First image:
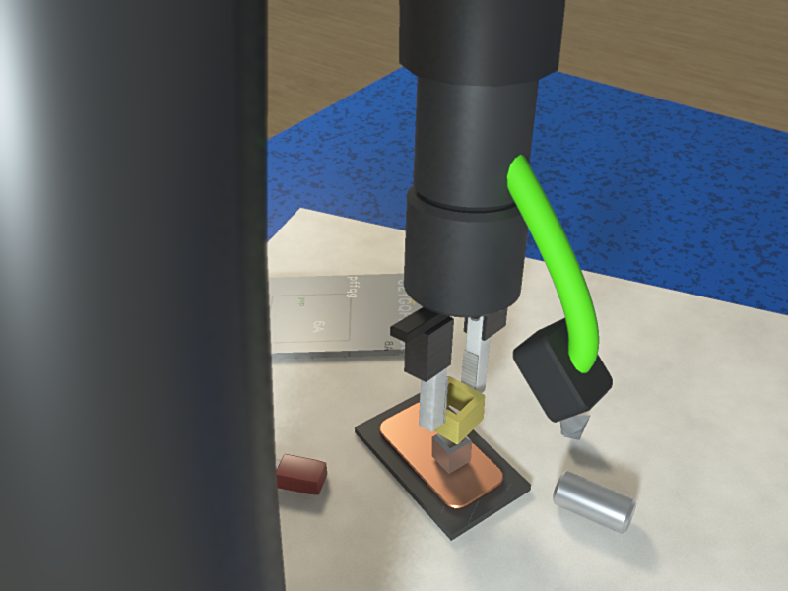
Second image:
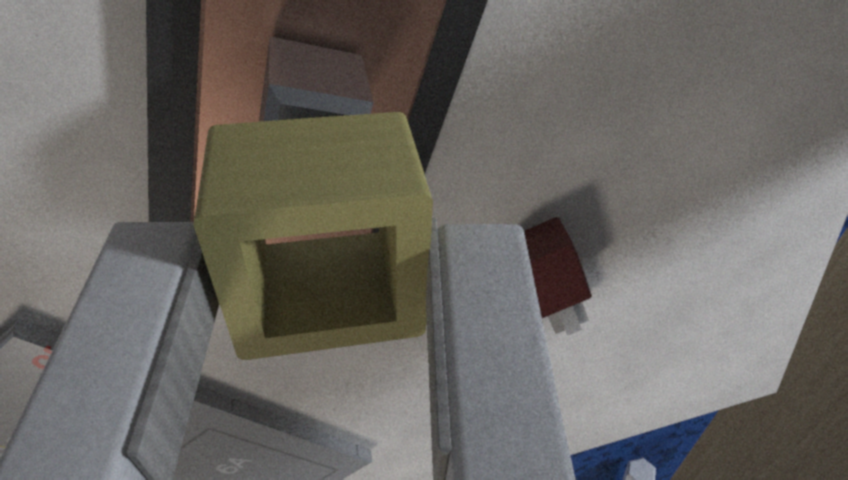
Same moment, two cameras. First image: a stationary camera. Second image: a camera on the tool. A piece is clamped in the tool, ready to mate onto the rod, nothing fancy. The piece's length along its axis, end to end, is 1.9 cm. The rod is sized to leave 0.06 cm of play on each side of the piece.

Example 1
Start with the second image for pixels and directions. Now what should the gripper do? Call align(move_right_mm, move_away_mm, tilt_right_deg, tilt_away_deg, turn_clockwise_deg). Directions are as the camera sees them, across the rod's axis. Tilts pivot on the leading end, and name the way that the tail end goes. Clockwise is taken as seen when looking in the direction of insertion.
align(0.1, 0.0, 0, 0, 15)
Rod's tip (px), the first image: (452,436)
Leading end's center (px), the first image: (452,420)
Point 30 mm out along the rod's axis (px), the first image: (453,401)
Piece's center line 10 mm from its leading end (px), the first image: (453,408)
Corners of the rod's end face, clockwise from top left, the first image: (436,435), (453,425), (467,438), (450,448)
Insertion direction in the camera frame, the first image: [0.02, 0.78, 0.62]
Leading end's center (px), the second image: (318,194)
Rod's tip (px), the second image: (314,144)
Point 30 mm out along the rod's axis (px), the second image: (326,272)
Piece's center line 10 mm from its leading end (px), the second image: (322,239)
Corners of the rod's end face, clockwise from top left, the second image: (280,103), (360,117), (344,179), (270,169)
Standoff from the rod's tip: 14 mm
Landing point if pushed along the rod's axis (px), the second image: (313,143)
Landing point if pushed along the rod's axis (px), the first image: (452,436)
